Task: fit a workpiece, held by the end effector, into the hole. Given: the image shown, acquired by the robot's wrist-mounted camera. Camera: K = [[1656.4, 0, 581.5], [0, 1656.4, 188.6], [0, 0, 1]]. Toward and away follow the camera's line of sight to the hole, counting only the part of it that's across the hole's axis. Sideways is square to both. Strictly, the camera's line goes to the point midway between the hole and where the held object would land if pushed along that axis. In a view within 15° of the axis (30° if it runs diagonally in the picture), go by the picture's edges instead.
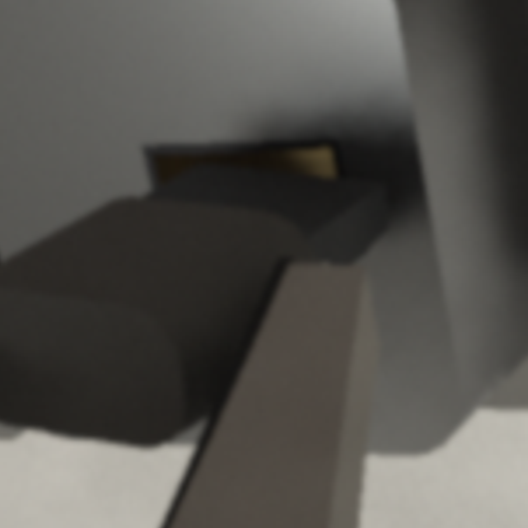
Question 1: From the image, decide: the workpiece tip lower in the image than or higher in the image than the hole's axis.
lower
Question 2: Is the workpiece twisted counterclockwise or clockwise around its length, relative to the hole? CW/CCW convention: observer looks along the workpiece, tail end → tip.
clockwise
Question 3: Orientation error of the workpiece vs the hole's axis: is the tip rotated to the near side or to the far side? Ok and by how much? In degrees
1° to the far side
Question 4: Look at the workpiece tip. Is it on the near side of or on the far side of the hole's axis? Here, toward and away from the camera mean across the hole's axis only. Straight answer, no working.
near side
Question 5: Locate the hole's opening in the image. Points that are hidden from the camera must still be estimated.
[247, 192]
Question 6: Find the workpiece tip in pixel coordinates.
[295, 210]
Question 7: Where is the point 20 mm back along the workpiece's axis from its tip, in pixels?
[166, 297]
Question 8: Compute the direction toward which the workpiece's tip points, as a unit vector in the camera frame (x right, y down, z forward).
[0.34, -0.32, 0.89]
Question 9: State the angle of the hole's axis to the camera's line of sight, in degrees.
38
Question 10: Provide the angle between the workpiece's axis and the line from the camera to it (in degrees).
36
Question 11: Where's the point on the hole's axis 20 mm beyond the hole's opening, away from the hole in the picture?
[110, 274]
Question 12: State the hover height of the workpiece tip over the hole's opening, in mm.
1.4
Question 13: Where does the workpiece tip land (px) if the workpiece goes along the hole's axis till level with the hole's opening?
[304, 204]
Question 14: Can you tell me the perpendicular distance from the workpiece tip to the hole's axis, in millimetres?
5.7
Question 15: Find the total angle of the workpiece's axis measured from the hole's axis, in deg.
1
